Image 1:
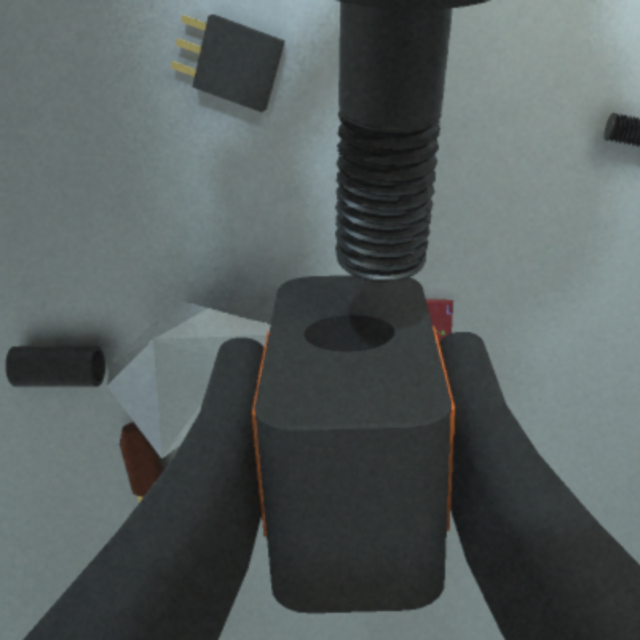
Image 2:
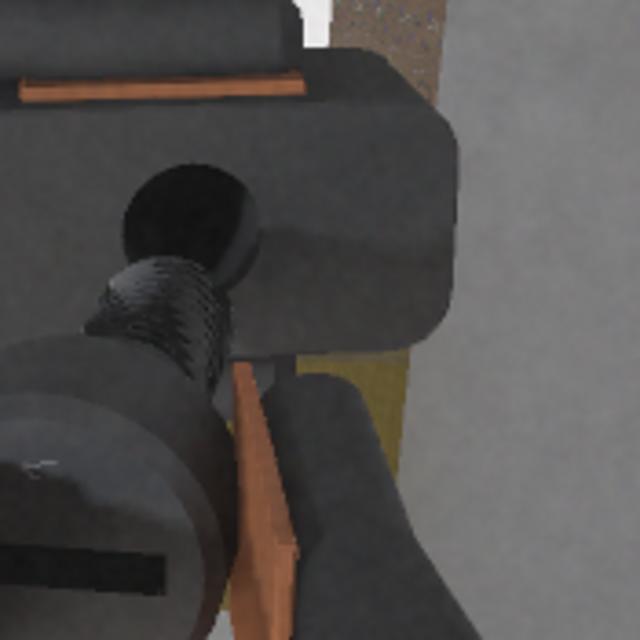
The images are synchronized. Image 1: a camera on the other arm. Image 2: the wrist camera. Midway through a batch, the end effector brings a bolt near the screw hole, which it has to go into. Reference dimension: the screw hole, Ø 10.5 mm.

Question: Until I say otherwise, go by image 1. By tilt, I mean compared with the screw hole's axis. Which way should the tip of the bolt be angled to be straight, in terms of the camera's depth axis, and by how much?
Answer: Toward the camera, 13.7°

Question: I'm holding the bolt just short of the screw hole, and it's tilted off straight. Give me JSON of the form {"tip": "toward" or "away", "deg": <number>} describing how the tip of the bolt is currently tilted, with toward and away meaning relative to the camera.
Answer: {"tip": "away", "deg": 13.7}

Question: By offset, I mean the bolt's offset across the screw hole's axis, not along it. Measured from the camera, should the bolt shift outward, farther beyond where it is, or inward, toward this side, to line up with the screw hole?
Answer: Outward

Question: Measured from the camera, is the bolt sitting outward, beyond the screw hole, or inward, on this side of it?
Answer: Inward

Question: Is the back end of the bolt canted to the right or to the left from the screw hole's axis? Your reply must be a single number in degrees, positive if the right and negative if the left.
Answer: 3.1

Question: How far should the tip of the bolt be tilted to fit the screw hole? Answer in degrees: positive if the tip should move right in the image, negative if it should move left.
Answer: +3.1°
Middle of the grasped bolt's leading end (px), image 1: (380, 258)
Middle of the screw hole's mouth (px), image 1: (349, 332)
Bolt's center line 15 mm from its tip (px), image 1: (389, 122)
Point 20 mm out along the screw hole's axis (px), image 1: (344, 154)
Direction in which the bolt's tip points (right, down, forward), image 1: [-0.04, 0.74, 0.67]
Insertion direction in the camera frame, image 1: [0.02, 0.88, 0.48]
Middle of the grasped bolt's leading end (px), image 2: (168, 320)
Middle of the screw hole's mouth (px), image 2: (192, 233)
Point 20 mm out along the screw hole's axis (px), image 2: (215, 314)
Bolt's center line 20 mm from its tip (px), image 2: (110, 435)
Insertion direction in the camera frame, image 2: [-0.03, -0.41, 0.91]
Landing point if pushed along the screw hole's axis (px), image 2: (159, 281)
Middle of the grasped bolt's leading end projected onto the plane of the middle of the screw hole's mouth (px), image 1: (381, 340)
